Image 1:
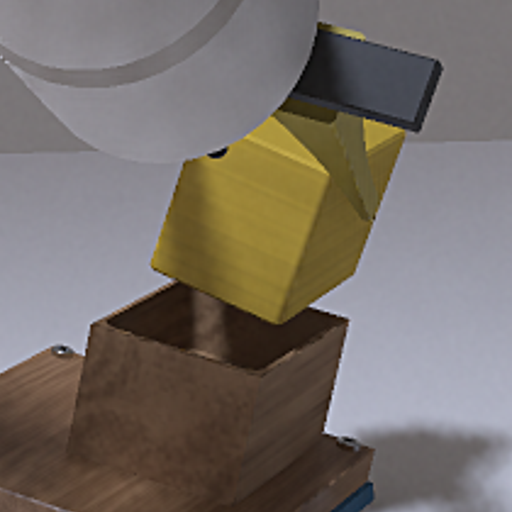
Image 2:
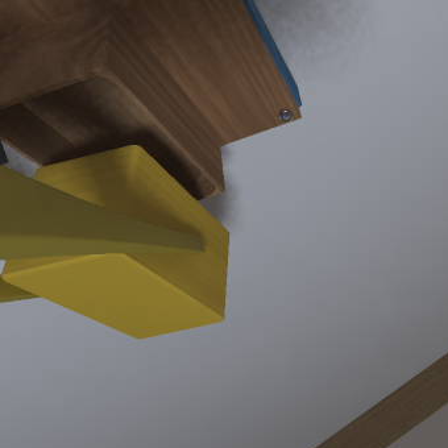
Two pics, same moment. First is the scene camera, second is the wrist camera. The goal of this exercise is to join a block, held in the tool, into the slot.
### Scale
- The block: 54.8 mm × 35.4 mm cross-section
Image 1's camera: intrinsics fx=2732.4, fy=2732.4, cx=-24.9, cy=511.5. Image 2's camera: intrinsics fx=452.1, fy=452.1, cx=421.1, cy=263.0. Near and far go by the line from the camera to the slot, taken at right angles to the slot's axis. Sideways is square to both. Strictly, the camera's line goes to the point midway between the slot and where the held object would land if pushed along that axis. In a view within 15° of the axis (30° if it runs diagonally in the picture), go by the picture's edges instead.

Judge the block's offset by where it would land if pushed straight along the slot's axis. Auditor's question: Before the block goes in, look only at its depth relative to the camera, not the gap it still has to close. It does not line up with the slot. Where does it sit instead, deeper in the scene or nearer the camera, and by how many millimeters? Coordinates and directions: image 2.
Deeper in the scene, 11.3 mm

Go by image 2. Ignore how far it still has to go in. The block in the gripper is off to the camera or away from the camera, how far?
Away from the camera, 11.3 mm.

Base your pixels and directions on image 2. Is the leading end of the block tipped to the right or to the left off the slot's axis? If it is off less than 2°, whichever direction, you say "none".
Right

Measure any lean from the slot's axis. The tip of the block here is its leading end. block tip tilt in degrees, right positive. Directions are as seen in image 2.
7

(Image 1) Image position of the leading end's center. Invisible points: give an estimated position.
(253, 272)

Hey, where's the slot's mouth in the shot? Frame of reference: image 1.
(224, 320)

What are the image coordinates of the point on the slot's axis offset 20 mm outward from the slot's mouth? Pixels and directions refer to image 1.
(241, 241)

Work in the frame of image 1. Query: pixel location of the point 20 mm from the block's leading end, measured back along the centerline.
(279, 198)

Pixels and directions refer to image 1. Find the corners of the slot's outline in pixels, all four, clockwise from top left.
(99, 323), (194, 273), (342, 318), (257, 373)

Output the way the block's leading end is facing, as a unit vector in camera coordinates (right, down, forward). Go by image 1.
[-0.27, 0.85, 0.45]

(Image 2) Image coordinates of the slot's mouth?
(117, 160)

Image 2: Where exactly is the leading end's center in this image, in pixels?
(146, 204)

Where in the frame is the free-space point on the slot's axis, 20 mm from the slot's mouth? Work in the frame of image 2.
(116, 205)

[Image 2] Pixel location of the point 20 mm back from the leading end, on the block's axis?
(138, 250)

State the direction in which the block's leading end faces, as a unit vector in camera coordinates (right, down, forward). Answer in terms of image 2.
[-0.15, -0.86, 0.48]

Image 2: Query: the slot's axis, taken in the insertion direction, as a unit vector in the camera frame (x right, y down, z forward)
[-0.29, -0.84, 0.46]

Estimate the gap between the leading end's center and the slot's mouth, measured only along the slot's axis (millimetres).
9.4

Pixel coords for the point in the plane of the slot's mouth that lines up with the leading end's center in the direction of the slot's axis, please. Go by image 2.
(146, 184)

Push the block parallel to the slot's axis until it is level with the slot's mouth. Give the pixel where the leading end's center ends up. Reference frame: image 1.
(245, 308)
